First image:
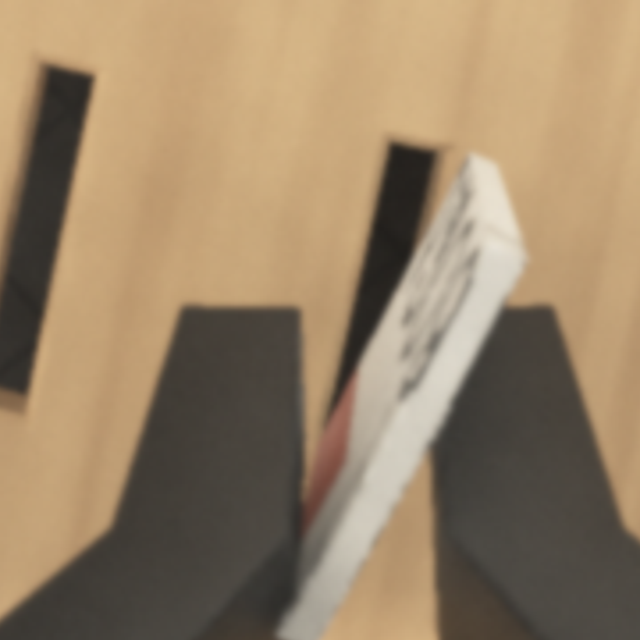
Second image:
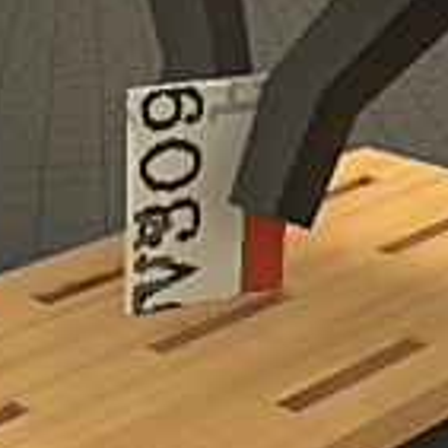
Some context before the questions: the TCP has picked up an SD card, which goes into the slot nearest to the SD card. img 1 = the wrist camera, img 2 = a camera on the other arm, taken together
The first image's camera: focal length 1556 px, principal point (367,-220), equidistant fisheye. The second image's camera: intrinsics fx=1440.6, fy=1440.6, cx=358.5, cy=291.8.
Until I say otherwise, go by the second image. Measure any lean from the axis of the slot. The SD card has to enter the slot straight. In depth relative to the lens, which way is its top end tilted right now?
Toward the lens
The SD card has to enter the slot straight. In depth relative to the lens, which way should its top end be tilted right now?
Away from the lens
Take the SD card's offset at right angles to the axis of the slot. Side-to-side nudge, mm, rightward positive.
2.3 mm
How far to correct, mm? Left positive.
-2.3 mm
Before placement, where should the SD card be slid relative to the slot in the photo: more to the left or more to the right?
It should be slid more to the right.
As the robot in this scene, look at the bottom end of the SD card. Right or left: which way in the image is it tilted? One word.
left
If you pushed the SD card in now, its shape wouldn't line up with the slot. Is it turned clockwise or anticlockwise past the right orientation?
It's turned clockwise past it.
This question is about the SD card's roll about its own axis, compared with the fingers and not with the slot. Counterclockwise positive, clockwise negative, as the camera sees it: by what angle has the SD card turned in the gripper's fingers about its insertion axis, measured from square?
-26°
